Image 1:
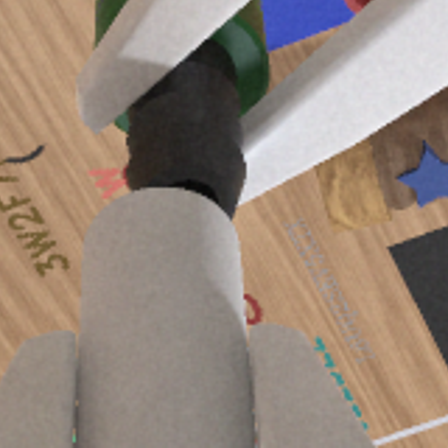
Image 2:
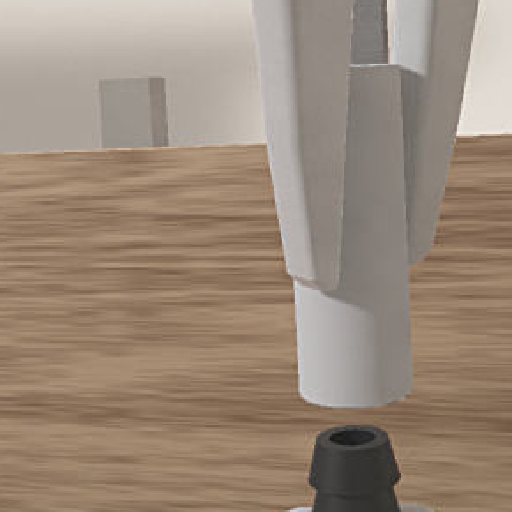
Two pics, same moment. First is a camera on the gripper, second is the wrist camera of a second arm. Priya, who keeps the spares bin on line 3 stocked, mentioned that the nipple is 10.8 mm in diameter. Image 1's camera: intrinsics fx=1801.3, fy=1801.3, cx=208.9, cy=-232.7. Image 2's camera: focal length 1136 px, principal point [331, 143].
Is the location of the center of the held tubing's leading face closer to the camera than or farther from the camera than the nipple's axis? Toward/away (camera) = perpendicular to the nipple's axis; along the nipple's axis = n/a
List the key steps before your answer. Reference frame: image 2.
Image 2: leading end at [356, 391], nipple at [352, 437]
Image 1: leading end at [160, 249], nipple at [188, 205]
Let g be the gap along the axis, d the offset away from image 2's camera, and s the offset to the right in image 2
s ≈ 0.8 mm
In image 2 it looks 5.2 mm out along the axis: 0.94 g + 0.34 d = 5.2
In image 1 it looks -2.5 mm across the axis (right is positive): -0.79 d - 0.62 s = -2.5
Solving: g = 4.6 mm, d = 2.5 mm
Answer: farther
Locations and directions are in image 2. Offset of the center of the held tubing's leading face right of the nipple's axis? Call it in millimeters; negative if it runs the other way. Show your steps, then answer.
Leading end at [356, 391], nipple at [352, 437]
Gap along the axis ≈ 4.6 mm
Pushed straight on, it lands at [358, 429]
Its miss has a component of 6.4 px right
Scale that way ≈ 8.52 px/mm
Offset = 6.4 / 8.52 = 0.8 mm
Answer: 0.8
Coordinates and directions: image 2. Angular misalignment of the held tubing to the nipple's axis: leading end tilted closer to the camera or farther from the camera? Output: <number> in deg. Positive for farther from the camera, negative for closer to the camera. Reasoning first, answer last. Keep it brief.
If it were straight, the held tubing would be seen about 73° from end-on
It's seen about 73° from end-on
Its tail end leans 73 - 73 = 0°
Answer: 0
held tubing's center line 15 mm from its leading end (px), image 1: [164, 372]
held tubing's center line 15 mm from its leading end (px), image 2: [350, 266]
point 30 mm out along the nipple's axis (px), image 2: [340, 181]
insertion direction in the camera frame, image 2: [0.05, 0.99, 0.09]
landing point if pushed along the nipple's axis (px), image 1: [160, 216]
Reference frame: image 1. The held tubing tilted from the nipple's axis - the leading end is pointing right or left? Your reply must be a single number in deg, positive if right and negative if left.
0
